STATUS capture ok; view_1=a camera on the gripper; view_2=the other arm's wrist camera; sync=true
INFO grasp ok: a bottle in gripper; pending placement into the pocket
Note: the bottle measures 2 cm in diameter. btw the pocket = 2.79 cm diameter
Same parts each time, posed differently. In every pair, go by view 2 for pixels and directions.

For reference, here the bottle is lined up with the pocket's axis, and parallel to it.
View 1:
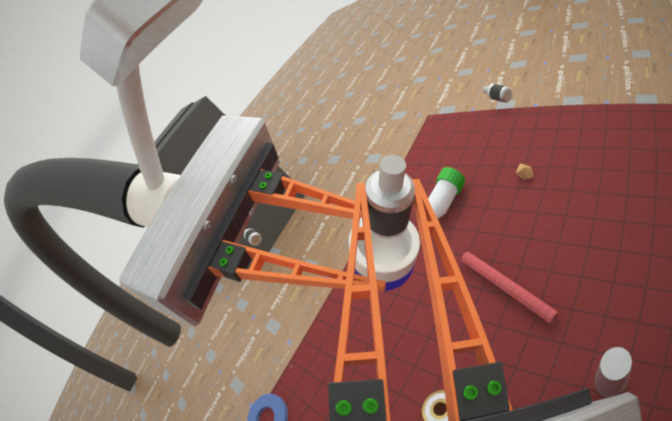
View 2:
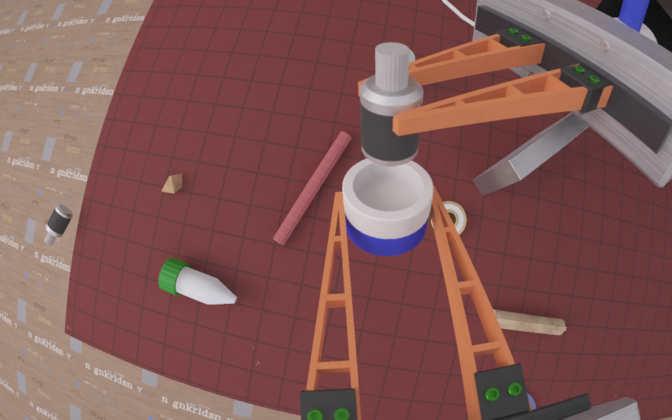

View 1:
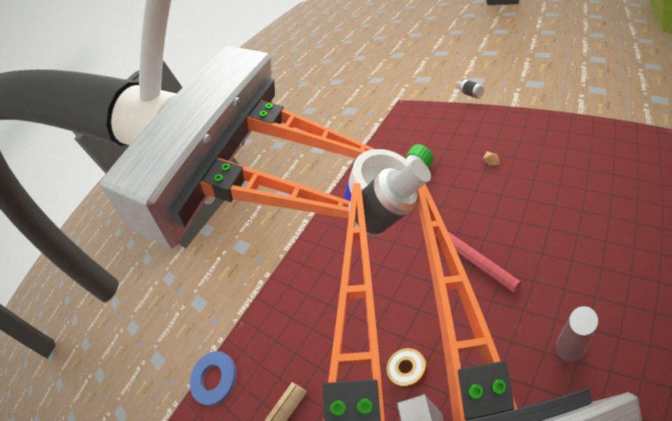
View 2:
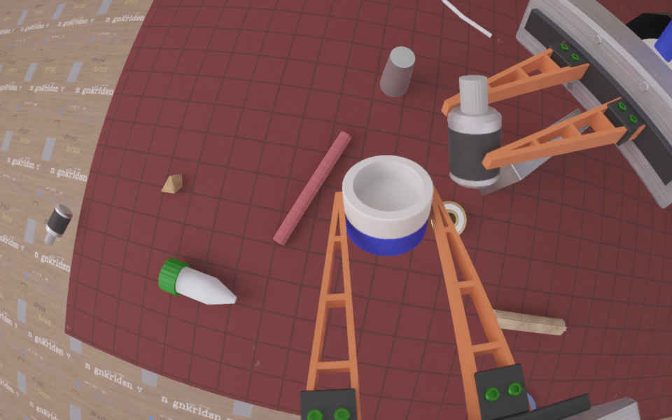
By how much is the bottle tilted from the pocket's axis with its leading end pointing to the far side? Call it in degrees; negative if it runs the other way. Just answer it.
-15.8
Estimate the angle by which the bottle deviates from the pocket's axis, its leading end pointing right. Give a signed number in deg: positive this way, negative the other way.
10.7
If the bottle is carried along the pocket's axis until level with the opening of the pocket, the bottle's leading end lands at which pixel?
[472, 185]
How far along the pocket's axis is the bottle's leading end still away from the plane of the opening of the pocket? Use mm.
4 mm

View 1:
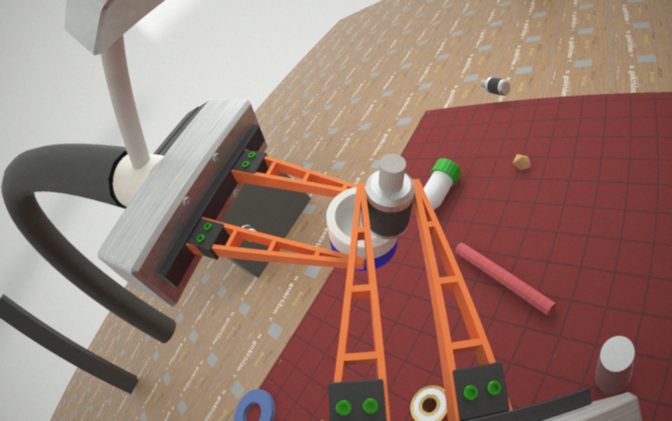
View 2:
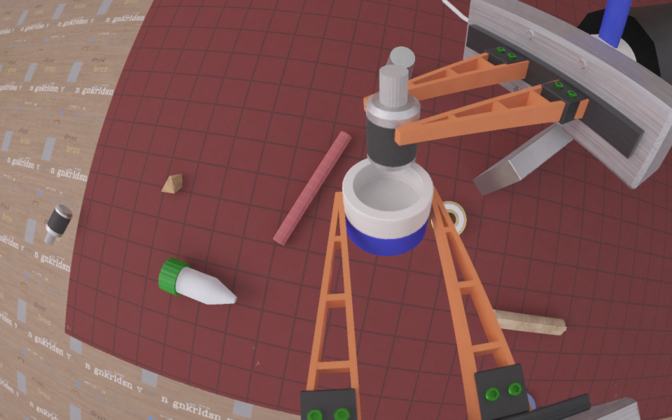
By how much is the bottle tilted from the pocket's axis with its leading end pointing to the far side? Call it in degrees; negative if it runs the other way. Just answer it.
-0.5
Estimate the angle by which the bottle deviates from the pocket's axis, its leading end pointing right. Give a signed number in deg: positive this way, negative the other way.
0.3
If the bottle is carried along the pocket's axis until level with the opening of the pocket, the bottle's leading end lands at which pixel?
[391, 163]
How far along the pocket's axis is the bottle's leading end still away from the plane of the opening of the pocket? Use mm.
3 mm

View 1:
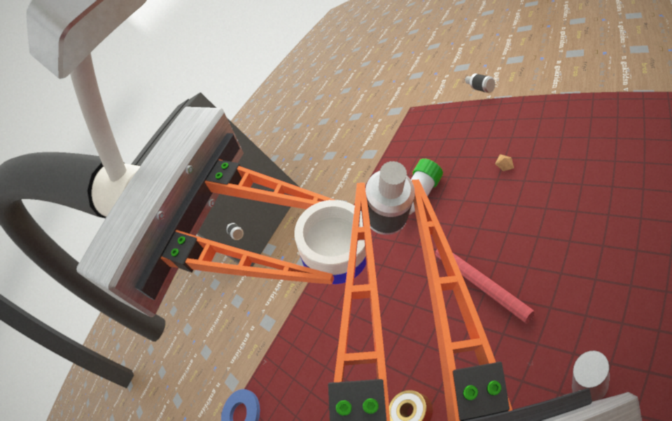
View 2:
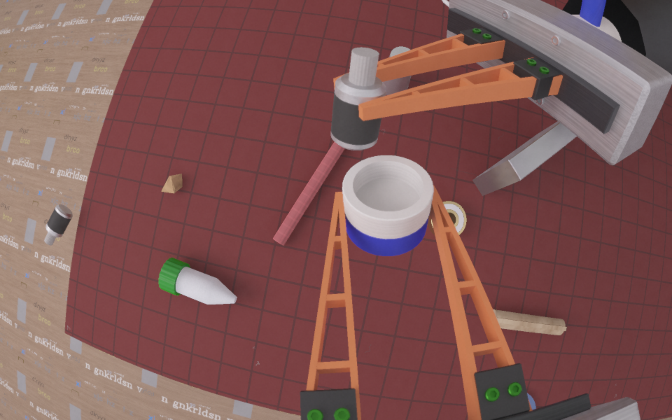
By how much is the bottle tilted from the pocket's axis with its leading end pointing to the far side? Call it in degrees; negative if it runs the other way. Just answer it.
-3.8
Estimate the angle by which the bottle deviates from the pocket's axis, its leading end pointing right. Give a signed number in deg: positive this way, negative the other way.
-8.5
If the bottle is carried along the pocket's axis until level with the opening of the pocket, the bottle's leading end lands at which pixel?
[354, 148]
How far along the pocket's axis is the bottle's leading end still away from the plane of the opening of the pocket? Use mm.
5 mm

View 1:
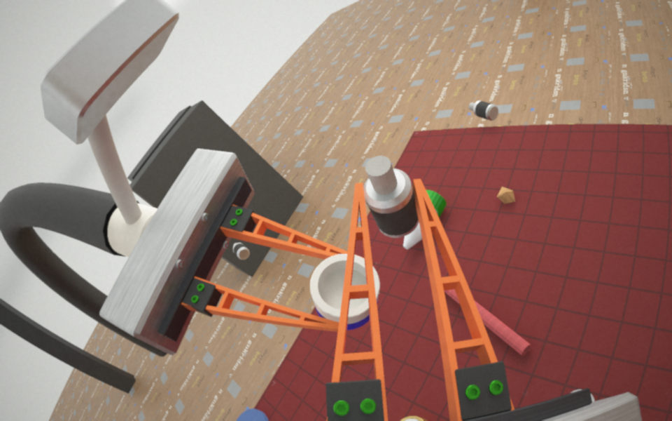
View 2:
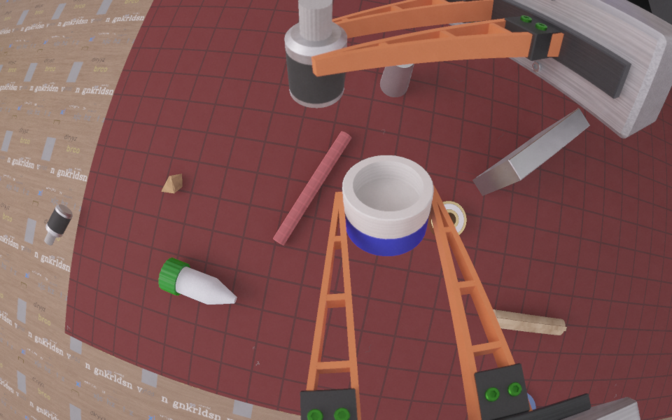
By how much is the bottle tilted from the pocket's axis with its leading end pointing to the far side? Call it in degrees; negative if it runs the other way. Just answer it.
15.5
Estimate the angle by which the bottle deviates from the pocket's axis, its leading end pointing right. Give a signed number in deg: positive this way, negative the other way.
-5.7
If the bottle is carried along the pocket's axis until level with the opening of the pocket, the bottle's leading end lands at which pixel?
[324, 156]
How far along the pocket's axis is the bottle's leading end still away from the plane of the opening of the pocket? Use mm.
32 mm

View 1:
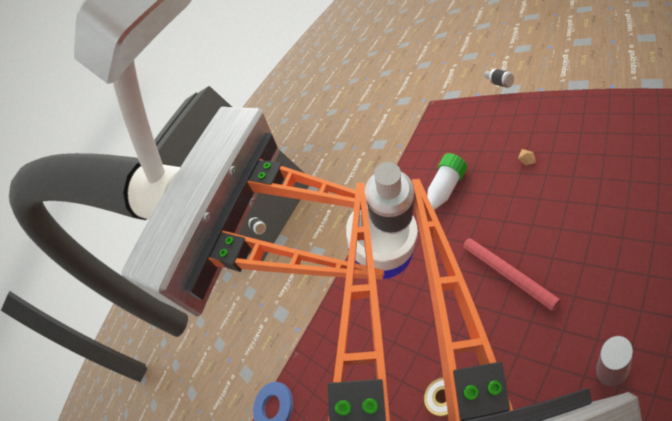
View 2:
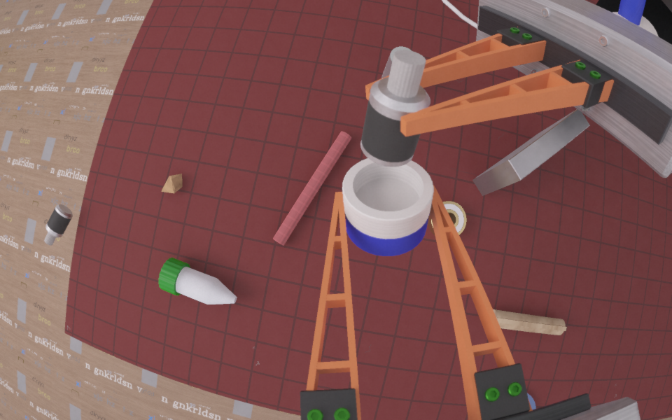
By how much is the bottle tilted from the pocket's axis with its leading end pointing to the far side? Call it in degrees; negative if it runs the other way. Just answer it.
1.1
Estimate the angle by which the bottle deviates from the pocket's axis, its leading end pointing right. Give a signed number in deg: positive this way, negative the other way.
-9.7
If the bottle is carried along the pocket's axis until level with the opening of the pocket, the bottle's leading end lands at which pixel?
[385, 177]
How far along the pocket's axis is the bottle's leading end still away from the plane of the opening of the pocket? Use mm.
13 mm
